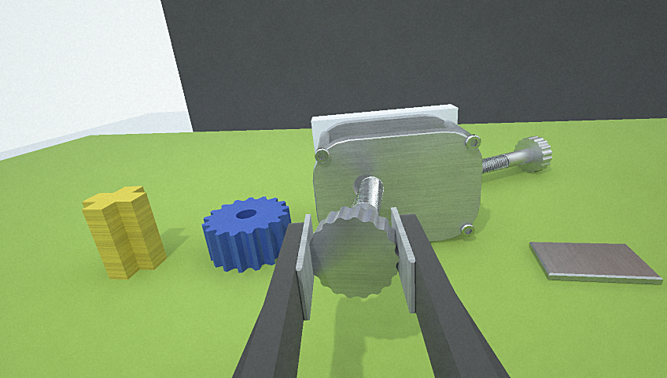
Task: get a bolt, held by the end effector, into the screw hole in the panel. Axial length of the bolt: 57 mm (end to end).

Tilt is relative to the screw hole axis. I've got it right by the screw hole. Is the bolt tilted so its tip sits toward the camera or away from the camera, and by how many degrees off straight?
Tip away from the camera, 5°

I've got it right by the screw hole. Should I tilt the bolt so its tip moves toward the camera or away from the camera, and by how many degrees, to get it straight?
Tip toward the camera, 5°

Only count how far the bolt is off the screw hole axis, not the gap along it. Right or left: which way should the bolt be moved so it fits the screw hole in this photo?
left

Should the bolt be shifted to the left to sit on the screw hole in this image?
Yes

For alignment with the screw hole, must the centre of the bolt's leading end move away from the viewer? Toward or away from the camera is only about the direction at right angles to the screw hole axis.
Yes

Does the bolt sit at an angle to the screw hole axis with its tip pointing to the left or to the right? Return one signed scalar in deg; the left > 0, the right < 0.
-10

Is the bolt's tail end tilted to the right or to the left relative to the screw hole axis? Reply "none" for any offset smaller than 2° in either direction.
Left

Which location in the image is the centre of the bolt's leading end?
(371, 187)

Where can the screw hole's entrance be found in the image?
(365, 186)

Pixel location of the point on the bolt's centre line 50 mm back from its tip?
(355, 246)

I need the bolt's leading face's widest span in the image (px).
23 px

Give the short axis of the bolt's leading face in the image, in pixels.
22 px

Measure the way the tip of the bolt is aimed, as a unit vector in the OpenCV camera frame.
[0.19, -0.33, 0.92]

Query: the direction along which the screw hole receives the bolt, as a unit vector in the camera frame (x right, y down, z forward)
[0.01, -0.38, 0.93]

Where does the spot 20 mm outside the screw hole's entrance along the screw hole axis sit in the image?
(369, 204)

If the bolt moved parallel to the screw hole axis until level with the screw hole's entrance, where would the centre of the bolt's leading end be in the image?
(369, 177)
